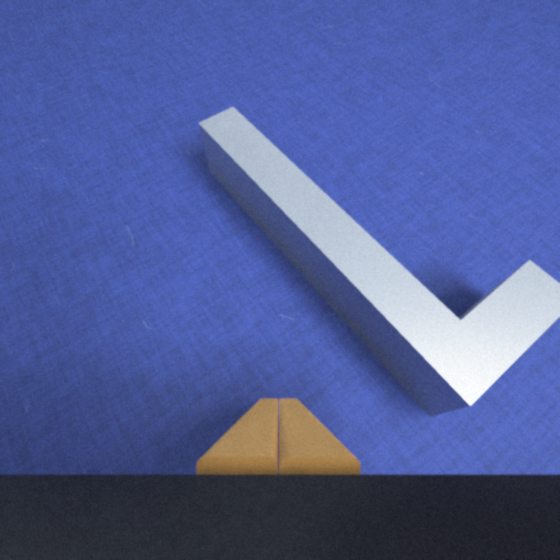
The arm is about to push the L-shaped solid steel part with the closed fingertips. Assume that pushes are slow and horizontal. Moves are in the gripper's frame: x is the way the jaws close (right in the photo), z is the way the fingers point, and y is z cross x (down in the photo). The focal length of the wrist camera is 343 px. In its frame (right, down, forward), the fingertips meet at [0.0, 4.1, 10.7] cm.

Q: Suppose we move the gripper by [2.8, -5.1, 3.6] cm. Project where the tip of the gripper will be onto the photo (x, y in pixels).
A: [349, 244]

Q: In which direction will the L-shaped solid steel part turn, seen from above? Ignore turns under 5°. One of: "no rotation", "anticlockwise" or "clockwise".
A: no rotation

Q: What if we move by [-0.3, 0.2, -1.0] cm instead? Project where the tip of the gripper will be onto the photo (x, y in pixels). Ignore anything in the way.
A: [266, 438]

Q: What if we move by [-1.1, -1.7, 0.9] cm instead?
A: [244, 350]

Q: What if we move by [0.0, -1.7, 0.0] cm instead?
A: [278, 359]

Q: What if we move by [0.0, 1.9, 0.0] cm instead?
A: [278, 469]
